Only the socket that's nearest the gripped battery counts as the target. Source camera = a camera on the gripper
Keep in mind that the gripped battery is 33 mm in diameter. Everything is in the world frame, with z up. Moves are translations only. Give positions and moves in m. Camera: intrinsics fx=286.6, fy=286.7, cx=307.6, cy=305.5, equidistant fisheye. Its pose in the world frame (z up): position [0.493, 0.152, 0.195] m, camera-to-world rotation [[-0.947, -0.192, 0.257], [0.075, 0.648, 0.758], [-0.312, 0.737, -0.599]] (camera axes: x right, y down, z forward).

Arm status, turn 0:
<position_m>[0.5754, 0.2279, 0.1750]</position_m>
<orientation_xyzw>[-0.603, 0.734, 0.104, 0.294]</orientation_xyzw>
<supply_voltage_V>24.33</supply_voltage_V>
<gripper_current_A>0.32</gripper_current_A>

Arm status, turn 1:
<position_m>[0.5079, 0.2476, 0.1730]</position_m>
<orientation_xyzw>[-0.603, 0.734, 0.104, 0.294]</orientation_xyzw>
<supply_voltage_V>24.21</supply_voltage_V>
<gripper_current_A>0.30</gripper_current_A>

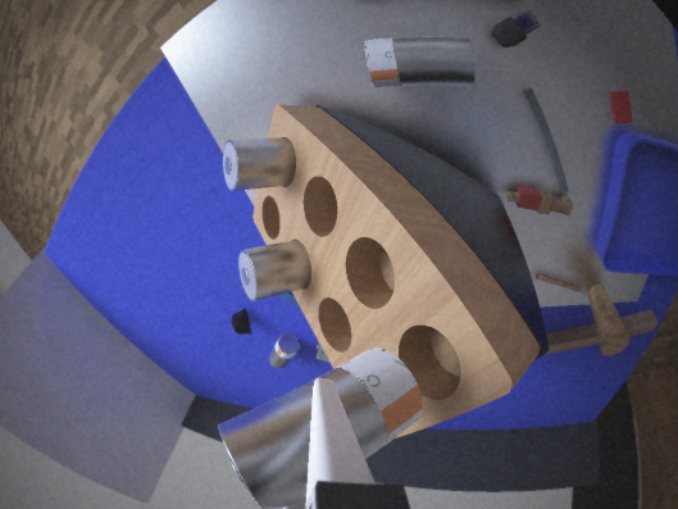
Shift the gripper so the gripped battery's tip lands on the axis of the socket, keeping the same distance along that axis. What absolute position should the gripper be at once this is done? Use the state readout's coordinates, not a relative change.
[0.5082, 0.2477, 0.1728]

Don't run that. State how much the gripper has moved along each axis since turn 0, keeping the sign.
[-0.0675, 0.0197, -0.0020]

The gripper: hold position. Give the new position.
[0.5079, 0.2476, 0.1730]
